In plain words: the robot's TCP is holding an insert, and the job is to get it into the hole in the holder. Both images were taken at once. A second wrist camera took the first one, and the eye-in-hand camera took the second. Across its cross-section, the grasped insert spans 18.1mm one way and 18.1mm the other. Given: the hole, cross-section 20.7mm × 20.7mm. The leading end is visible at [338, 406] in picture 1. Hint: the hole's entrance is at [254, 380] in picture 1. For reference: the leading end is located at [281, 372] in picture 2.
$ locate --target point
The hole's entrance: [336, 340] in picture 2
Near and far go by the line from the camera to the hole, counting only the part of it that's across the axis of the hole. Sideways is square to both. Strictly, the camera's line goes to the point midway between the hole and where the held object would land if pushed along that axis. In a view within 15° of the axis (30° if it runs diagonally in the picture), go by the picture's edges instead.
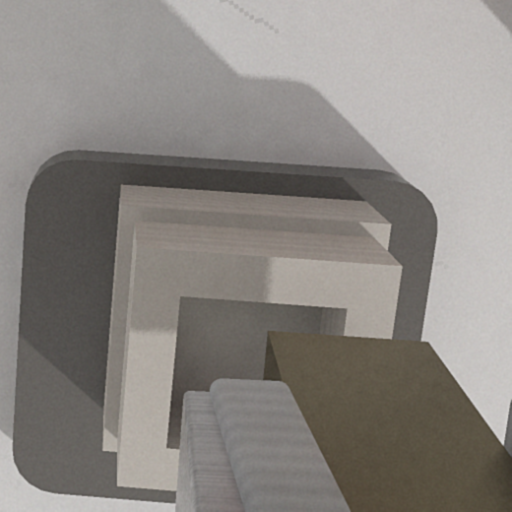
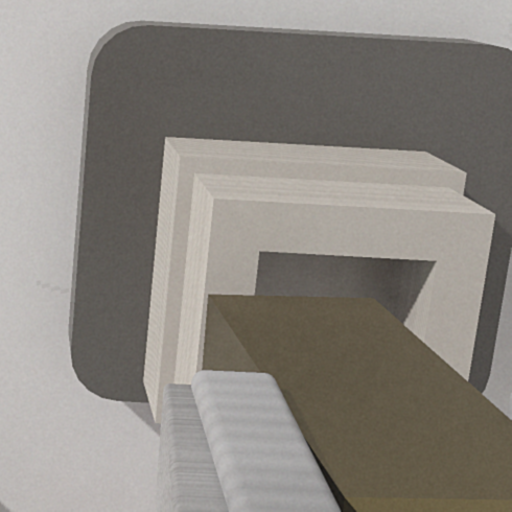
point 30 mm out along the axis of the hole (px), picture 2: [423, 449]
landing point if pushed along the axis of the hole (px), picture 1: [323, 378]
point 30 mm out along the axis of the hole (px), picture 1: [291, 489]
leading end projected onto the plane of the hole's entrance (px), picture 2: [264, 343]
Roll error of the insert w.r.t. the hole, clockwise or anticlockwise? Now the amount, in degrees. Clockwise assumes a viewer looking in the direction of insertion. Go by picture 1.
1° anticlockwise
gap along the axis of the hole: 9.3 mm
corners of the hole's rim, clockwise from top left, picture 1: [180, 296], [347, 308], [327, 461], [166, 448]
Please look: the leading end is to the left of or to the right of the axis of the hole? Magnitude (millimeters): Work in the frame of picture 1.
8.0 mm right
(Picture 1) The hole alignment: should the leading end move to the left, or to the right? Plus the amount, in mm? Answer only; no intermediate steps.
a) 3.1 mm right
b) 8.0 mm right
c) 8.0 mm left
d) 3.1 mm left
c
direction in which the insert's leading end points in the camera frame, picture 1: [0.11, -0.24, 0.96]
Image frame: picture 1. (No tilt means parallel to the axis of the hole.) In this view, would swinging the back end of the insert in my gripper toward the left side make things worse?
Yes
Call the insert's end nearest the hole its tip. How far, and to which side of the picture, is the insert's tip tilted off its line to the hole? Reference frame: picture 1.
2° to the right
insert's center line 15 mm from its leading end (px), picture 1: [360, 462]
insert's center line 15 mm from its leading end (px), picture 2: [321, 428]
